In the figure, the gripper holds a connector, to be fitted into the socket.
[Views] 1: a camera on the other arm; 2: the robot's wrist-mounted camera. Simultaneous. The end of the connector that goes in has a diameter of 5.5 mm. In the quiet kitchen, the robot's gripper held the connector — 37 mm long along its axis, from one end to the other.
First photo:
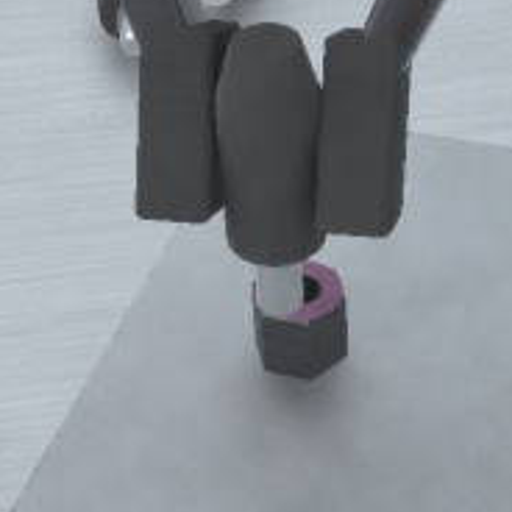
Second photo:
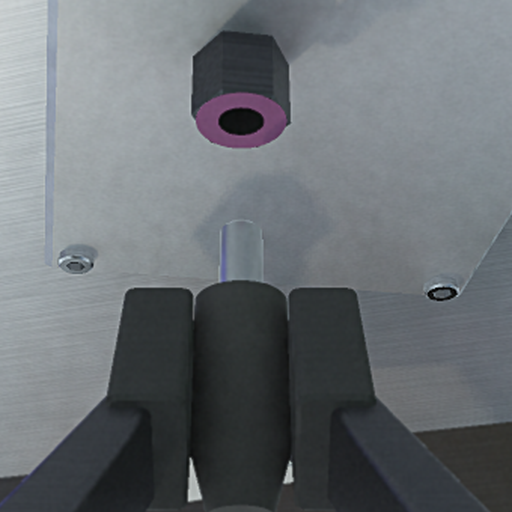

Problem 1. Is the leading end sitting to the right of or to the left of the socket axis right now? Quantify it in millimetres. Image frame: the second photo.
0.0 mm
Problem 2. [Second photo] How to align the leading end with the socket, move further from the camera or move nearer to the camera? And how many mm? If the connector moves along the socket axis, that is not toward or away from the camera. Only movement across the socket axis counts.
12.0 mm nearer
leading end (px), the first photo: (280, 304)
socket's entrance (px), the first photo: (298, 289)
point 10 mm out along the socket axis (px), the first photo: (295, 229)
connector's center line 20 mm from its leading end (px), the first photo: (272, 171)
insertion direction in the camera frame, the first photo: [0.03, 0.78, 0.63]
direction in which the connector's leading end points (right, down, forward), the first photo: [0.03, 0.78, 0.63]
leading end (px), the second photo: (241, 227)
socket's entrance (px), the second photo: (241, 121)
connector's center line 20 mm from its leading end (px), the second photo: (240, 370)
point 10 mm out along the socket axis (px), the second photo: (241, 187)
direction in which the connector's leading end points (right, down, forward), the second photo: [0.00, -0.78, 0.62]
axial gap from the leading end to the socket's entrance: 8.2 mm
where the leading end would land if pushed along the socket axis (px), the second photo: (241, 175)
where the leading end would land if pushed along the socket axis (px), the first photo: (282, 354)
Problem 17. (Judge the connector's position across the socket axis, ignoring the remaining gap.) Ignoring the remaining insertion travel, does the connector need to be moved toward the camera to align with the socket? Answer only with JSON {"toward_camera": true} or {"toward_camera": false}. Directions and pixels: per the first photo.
{"toward_camera": false}
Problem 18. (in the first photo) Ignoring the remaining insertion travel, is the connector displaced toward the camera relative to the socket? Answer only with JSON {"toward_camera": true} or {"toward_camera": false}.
{"toward_camera": true}
